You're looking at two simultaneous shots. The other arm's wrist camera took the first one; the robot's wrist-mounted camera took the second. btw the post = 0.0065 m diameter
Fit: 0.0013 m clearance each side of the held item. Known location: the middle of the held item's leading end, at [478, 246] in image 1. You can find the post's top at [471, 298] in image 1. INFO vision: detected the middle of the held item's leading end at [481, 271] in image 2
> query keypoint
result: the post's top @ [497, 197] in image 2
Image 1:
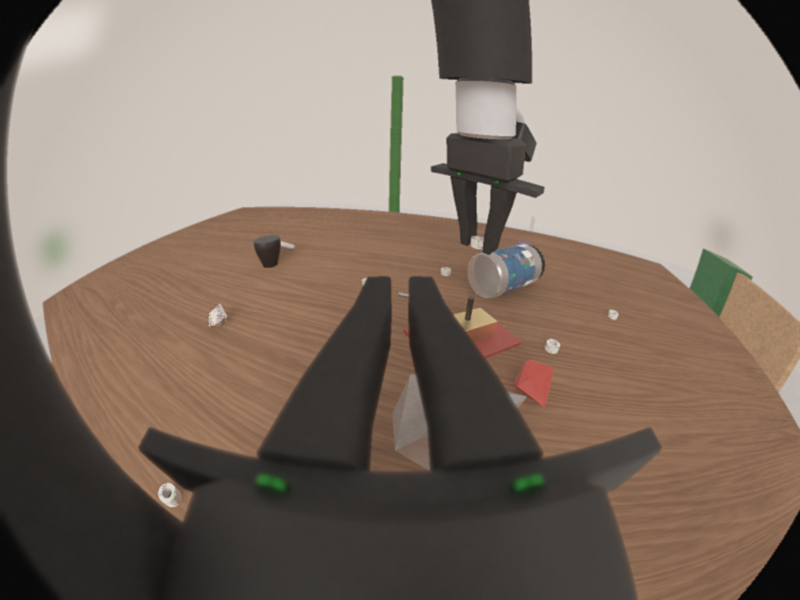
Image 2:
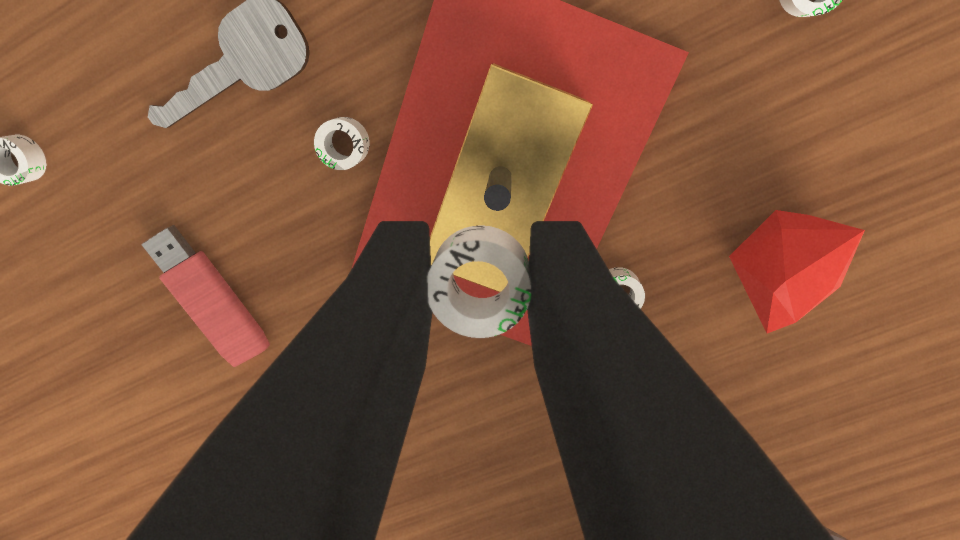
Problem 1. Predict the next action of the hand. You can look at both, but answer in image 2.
It's lined up and straight, so slide it straight on.
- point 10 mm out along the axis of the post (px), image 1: [472, 288]
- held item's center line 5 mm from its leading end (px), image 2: [479, 283]
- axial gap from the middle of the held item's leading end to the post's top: 52 mm
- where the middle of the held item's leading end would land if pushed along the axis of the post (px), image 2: [495, 196]
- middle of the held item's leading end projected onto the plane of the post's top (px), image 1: [471, 297]
